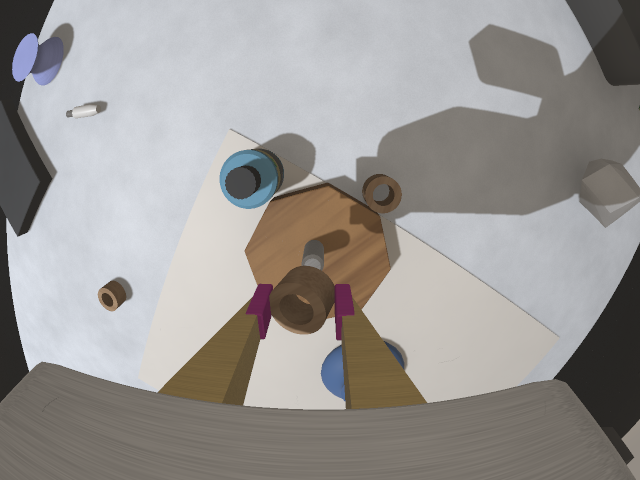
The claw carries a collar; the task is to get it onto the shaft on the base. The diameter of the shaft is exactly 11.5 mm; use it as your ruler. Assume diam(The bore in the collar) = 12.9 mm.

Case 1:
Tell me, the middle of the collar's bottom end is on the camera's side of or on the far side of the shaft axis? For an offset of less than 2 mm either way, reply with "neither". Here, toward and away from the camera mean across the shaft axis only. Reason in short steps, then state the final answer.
Leading end at (309, 290), shaft at (312, 266)
Gap along the axis ≈ 35.9 mm
Pushed straight on, it lands at (312, 256)
Its miss has a component of 9.7 px towards the camera
Scale that way ≈ 1.82 px/mm
Offset = 9.7 / 1.82 = 5.3 mm
Answer: camera's side
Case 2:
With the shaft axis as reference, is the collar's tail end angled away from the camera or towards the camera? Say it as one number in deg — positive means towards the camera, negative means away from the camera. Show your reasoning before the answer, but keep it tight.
Leading end at (309, 290)
10 mm back along its center line: (300, 303)
If it were straight, that would be at (308, 303)
The difference has a component of 1.4 px away from the camera
At about 2.35 px/mm, that's 1.4 / 2.35 = 0.6 mm
Its tail end leans asin(0.6 / 10) = 3° that way, so its leading end points towards the camera
Answer: -3
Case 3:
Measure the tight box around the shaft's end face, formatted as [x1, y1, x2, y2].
[304, 258, 320, 273]
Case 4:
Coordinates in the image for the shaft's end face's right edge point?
(320, 266)
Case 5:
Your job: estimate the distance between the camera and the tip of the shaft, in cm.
15.1 cm
